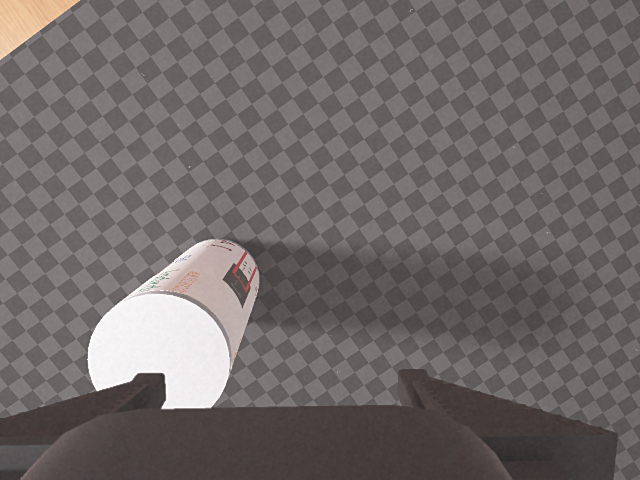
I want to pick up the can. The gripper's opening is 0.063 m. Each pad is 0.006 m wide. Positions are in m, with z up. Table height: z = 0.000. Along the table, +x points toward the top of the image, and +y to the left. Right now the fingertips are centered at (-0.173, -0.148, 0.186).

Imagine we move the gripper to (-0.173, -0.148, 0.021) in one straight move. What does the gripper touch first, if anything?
The can

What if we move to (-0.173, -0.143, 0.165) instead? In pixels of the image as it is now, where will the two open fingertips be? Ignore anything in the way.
(166, 356) and (367, 354)

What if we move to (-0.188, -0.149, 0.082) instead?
(228, 320) and (359, 318)

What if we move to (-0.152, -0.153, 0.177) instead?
(188, 304) and (409, 302)

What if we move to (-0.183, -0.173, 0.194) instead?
(254, 434) and (493, 430)
